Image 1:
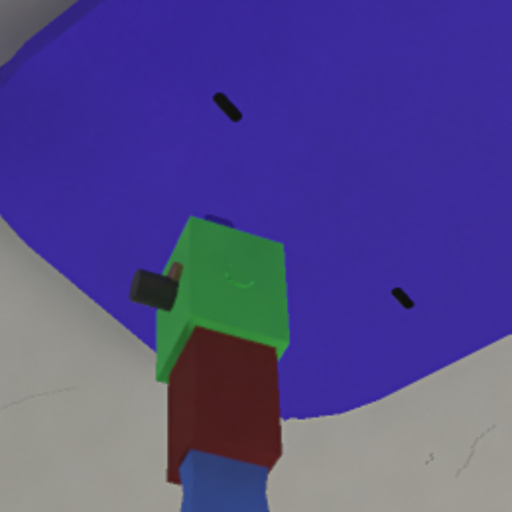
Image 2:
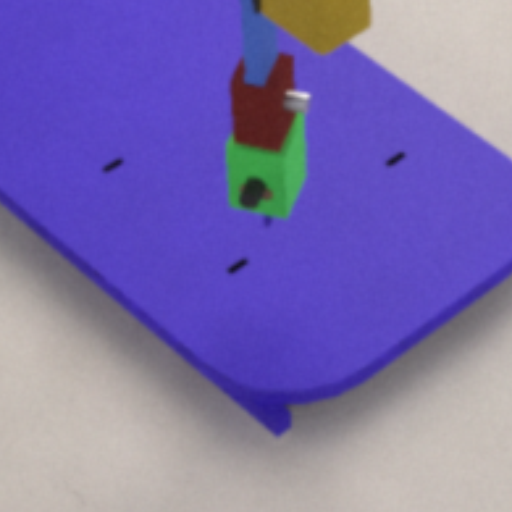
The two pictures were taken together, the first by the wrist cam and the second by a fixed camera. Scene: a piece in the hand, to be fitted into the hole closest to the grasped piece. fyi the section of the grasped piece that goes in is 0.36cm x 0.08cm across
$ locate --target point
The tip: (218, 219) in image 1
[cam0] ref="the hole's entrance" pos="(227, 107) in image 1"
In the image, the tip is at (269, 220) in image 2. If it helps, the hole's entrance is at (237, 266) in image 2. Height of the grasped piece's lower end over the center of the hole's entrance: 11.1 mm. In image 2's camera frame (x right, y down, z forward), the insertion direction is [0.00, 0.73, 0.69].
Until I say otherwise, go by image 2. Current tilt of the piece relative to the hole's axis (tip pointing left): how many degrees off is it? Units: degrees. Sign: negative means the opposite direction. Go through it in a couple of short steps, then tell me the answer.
Tip at (269, 220)
30 mm back along its center line: (262, 82)
If it were straight, that would be at (262, 82)
The difference has a component of 0.0 px right
At about 6.68 px/mm, that's 0.0 / 6.68 = 0.0 mm
Its rear end leans asin(0.0 / 30) = 0° that way
=> 0

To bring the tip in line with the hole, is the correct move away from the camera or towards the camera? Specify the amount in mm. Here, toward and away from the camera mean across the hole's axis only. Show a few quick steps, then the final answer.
Image 2: tip at (269, 220), hole at (237, 266)
Image 1: tip at (218, 219), hole at (227, 107)
Let g be the gap along the axis, d the offset away from image 2's camera, and s the offset to the right in image 2
s ≈ 5.5 mm
In image 2 it looks 6.8 mm out along the axis: 0.68 g + 0.73 d - 0.01 s = 6.8
In image 1 it looks -1.3 mm across the axis (right is positive): 1.0 d - 0.04 s = -1.3
Solving: g = 11.2 mm, d = -1.1 mm
=> 1.1 mm away

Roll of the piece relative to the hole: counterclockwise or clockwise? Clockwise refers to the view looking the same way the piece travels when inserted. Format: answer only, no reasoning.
counterclockwise
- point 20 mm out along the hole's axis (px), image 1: (231, 236)
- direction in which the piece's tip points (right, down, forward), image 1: [-0.01, -0.82, 0.58]
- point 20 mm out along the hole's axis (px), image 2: (231, 178)
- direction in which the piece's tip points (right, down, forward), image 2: [0.00, 0.73, 0.69]
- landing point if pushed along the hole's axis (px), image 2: (272, 268)
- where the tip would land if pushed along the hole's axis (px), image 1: (217, 151)
